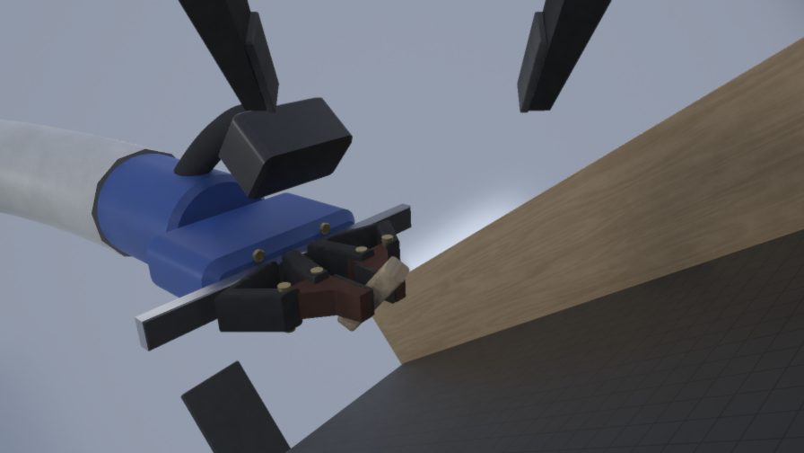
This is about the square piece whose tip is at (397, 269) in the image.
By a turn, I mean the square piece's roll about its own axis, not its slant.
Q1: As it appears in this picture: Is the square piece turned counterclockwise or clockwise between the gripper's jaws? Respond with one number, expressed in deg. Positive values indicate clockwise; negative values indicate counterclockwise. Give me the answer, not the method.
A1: -23

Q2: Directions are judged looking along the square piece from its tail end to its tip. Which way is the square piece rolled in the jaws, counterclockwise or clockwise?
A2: Clockwise

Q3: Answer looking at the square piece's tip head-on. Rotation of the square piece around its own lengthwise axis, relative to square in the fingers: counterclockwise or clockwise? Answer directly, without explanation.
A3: Counterclockwise

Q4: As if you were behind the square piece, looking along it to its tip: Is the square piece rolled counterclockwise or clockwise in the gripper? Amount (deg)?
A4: Clockwise, 23°
